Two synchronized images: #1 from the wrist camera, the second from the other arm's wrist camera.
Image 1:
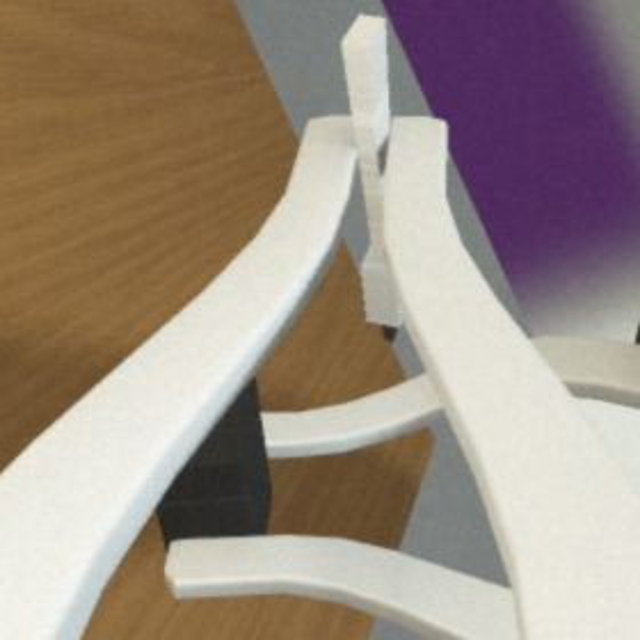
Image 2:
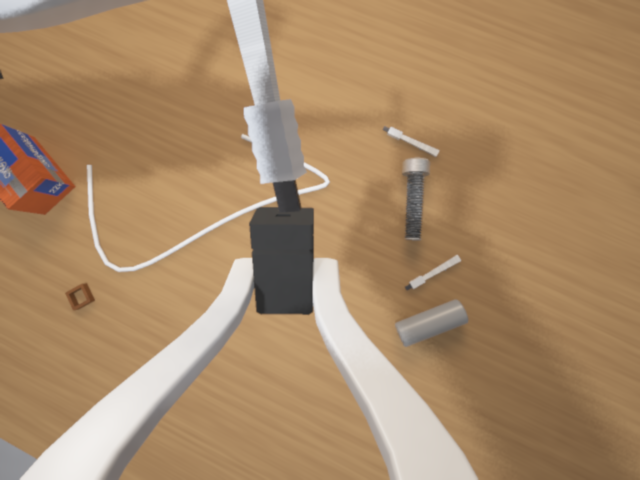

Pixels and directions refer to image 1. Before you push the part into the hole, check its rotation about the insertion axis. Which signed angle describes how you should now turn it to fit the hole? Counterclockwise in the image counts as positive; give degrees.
+20°

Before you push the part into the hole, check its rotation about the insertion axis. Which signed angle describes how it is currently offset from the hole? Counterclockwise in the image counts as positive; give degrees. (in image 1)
-20°

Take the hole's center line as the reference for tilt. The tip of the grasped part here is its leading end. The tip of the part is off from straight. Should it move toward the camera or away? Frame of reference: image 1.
toward

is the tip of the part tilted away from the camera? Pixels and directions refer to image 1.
yes

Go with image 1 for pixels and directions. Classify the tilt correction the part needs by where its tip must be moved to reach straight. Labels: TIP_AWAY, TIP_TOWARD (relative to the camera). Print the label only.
TIP_TOWARD

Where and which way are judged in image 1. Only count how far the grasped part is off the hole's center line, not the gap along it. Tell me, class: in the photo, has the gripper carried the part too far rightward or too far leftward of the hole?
It has carried it too far rightward.

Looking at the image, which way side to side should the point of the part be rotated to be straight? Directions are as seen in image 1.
Left

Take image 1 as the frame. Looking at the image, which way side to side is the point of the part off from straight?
Right
